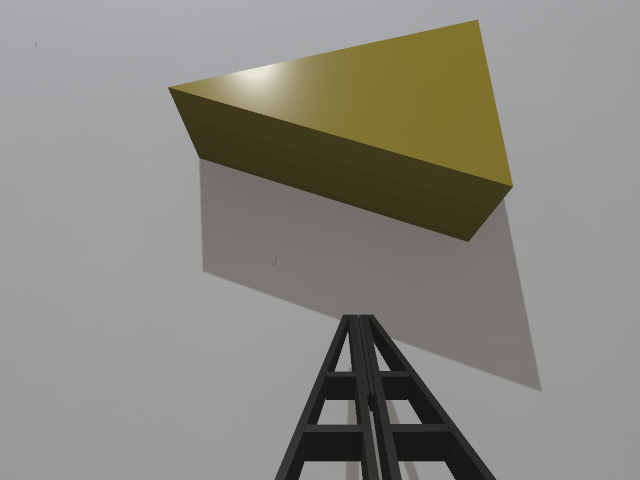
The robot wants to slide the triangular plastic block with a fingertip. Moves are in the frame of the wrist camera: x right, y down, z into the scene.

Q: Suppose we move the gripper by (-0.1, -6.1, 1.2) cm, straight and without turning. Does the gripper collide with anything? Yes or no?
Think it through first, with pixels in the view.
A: Path of the gripper's tip: (357, 322) to (349, 100)
Height above the table: 0.8 cm to 2.3 cm
After 3.9 cm, a finger hits the triangular plastic block at (366, 172).
Answer: Yes

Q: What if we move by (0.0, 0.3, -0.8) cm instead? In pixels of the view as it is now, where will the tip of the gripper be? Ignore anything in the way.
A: (361, 341)

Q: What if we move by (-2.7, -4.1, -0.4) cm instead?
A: (248, 158)
